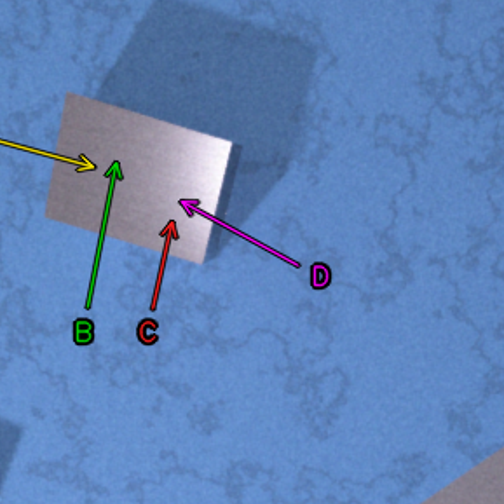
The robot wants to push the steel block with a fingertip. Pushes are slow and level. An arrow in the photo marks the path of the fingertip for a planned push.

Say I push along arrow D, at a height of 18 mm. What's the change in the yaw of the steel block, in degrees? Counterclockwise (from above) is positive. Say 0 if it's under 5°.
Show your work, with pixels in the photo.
The push goes from (298, 265) to (181, 201).
In the photo, it goes mostly left.
The center of mass is at (146, 180). Projected to the push's height, it's at (141, 180).
The push's line passes through the center of mass.
Pushing left, through the center of mass, slides it with almost no turn.
Answer: 0
